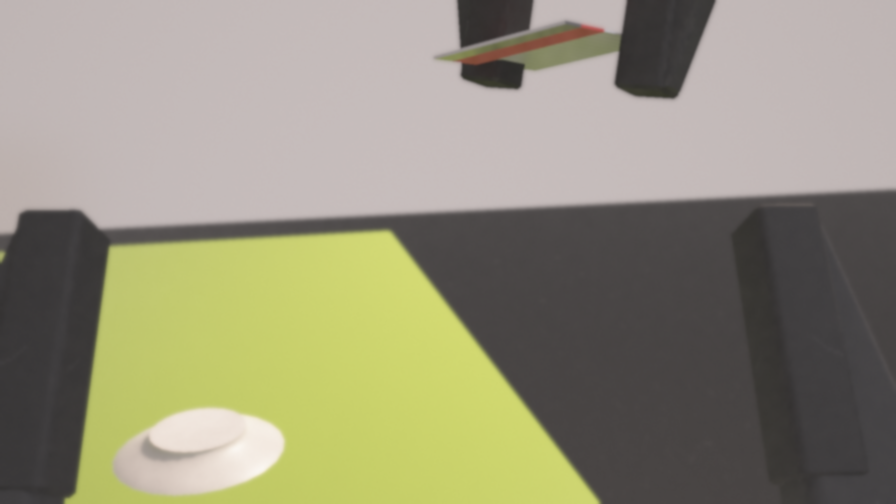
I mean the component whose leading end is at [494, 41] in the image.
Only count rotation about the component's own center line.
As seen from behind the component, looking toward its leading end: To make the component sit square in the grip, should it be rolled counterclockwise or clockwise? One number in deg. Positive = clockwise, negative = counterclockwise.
-13
